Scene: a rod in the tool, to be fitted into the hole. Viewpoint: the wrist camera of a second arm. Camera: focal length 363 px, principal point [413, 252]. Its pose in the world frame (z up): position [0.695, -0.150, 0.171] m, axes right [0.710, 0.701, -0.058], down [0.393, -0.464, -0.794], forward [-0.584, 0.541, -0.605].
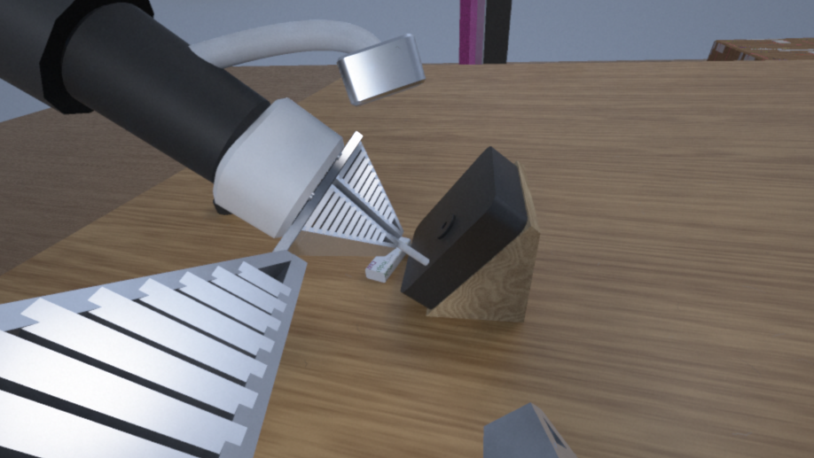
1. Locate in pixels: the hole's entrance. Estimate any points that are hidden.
[444, 225]
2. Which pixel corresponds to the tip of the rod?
[427, 262]
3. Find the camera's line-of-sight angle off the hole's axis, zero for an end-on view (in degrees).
73 degrees
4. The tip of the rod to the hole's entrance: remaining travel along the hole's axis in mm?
1.1 mm
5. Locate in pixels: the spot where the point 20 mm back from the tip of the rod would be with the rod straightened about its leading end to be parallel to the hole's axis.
[402, 247]
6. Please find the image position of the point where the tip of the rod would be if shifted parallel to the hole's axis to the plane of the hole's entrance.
[428, 263]
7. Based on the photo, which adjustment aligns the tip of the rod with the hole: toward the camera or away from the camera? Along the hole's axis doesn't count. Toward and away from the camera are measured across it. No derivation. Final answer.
away
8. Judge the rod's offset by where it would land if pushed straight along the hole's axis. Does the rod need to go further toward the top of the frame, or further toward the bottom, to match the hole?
Further toward the top
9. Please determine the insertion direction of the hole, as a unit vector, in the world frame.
[0.63, 0.47, -0.62]
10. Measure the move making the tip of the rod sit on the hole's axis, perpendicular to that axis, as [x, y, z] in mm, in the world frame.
[-12.4, 30.0, 10.1]
